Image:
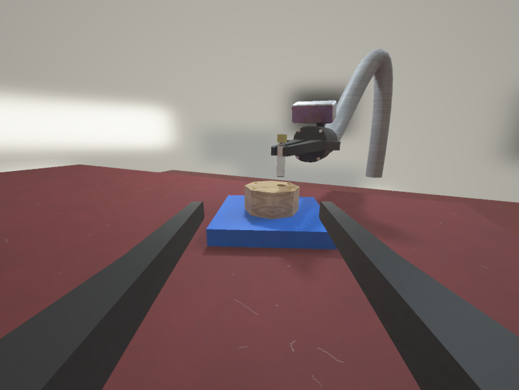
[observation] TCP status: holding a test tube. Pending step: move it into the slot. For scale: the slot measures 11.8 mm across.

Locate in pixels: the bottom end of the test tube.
[280, 176]
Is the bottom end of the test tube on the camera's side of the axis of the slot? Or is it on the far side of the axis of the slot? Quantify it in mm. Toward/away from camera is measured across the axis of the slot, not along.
Can't tell exactly from this view: probably between 8 mm to the camera's side and 16 mm to the far side. A closer look or another angle would help.
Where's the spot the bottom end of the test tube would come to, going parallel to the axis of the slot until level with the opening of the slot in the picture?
[280, 185]
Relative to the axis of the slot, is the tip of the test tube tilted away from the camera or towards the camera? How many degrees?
Hard to tell from this view: somewhere between 22° towards and 5° away. A closer look or another angle would help.
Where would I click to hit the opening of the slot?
[281, 185]
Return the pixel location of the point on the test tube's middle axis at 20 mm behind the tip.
[281, 159]
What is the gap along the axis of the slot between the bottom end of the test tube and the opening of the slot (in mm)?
11 mm
